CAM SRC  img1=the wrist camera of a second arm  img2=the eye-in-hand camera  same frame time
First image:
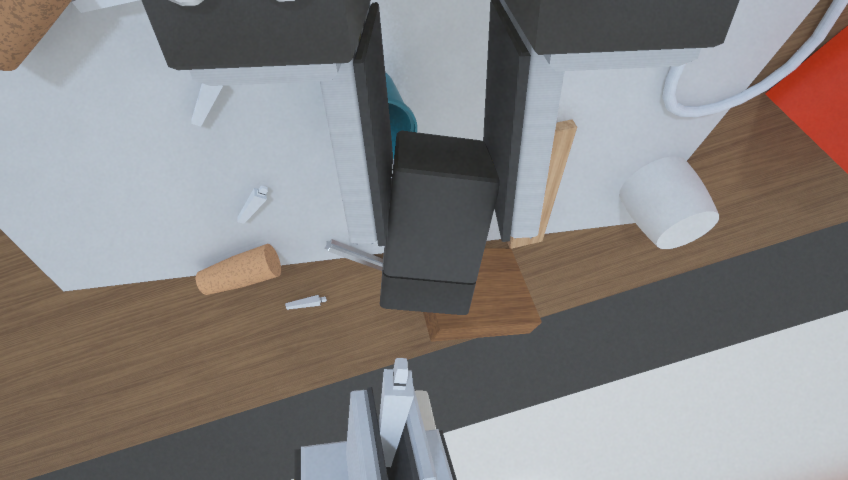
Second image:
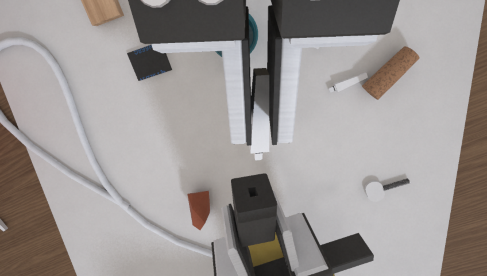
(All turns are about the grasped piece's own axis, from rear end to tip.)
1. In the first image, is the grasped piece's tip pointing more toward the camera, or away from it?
toward
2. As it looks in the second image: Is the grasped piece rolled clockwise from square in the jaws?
no
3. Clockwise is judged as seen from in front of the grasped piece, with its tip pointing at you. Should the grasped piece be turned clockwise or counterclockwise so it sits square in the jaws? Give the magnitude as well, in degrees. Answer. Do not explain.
9° counterclockwise
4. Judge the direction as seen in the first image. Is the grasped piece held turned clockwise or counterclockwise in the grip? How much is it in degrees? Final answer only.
9° clockwise
